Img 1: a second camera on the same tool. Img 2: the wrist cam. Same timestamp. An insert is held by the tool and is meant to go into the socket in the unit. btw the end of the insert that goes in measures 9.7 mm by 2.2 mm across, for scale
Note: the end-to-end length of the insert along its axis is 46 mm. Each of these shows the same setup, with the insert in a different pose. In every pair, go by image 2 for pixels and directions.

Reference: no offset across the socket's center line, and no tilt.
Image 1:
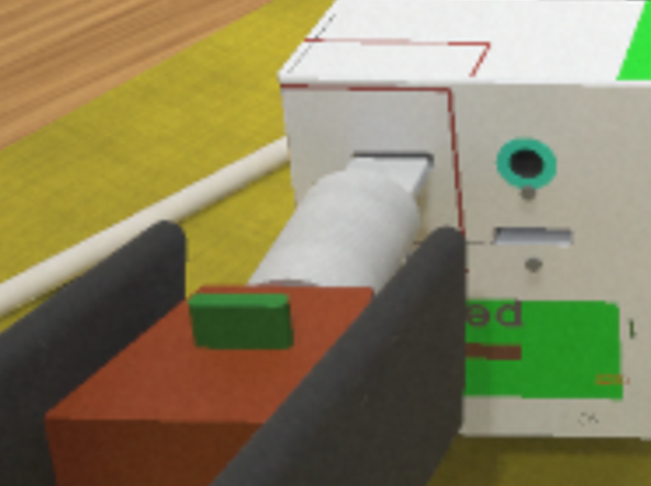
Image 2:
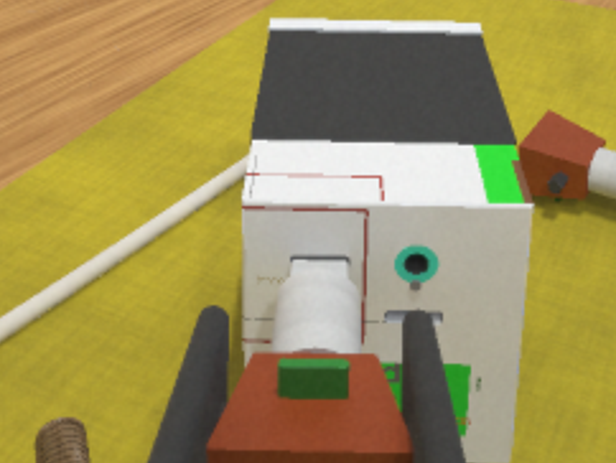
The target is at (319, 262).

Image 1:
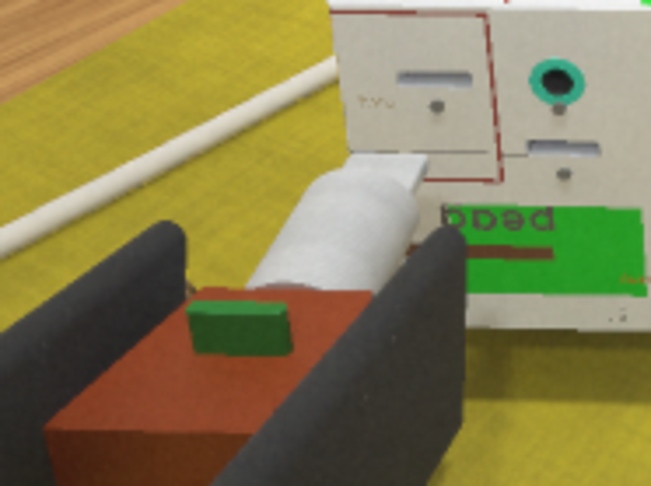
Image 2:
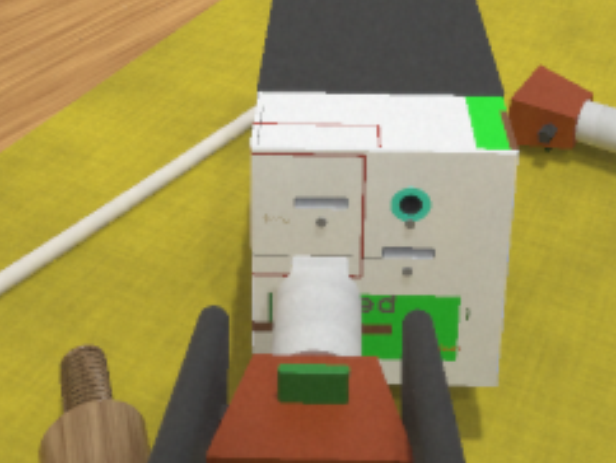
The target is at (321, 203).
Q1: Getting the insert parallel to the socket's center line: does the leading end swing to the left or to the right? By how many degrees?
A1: 0°

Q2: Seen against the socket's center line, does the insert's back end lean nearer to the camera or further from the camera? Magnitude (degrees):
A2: 0°

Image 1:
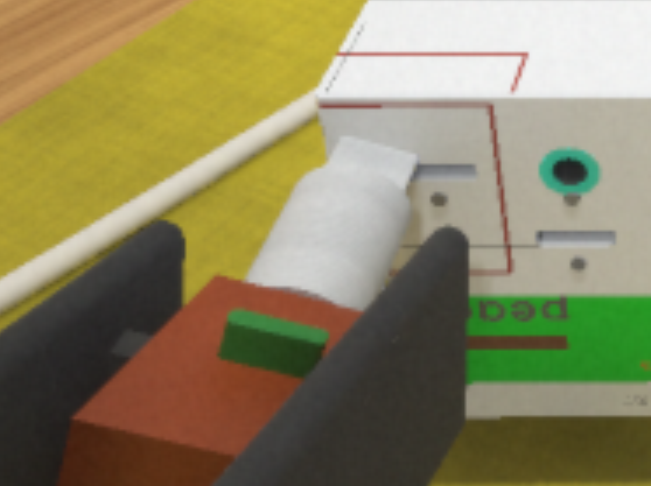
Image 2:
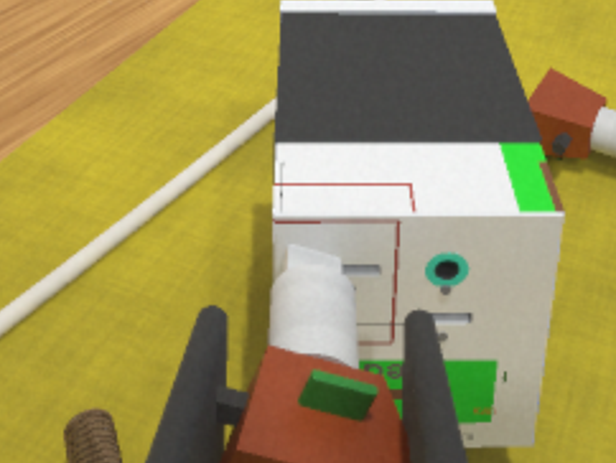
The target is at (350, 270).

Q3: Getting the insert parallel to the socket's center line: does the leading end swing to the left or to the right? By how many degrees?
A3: 0°

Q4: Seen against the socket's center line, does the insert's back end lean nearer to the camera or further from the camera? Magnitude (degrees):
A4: 0°
